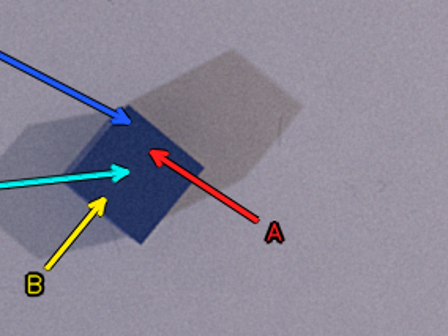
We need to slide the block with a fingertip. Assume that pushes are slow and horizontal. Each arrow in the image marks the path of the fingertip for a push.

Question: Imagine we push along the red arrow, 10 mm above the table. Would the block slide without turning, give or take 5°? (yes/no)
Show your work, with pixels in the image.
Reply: The push goes from (256, 220) to (152, 152).
In the image, it goes mostly left.
The center of mass is at (127, 173).
The push's line passes above the center of mass.
Pushing left, above the center of mass, turns it counterclockwise.
Answer: no
